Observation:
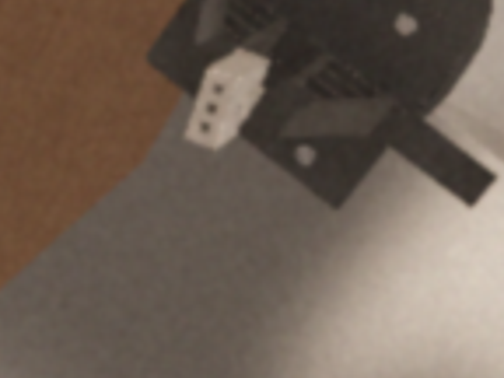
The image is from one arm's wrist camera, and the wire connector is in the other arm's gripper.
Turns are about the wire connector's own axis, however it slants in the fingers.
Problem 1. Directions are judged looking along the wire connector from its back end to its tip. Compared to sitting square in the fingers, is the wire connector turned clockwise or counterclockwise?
Clockwise
